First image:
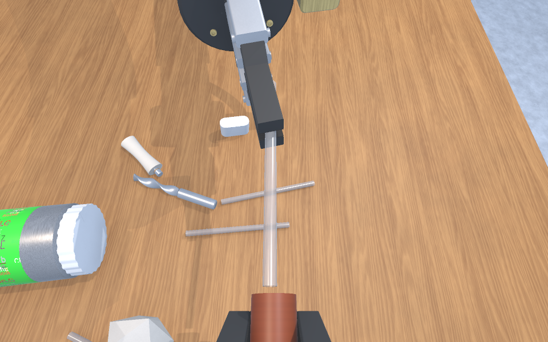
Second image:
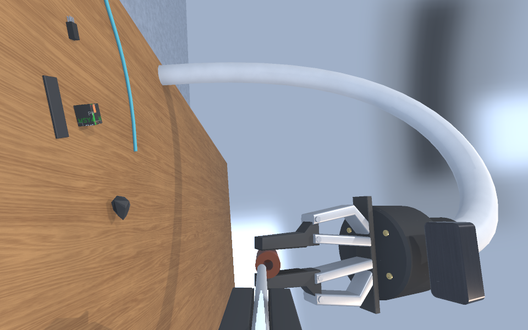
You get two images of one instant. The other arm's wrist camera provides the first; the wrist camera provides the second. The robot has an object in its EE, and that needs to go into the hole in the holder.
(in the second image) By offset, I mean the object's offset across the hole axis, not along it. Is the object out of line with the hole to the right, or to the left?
left
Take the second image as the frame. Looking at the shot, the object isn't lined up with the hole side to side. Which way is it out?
Left
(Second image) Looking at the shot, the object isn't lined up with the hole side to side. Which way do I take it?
Right
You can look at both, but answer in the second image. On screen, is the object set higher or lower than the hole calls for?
lower
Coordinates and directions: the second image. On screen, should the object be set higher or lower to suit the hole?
higher
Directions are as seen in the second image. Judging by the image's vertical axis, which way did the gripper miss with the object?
Down
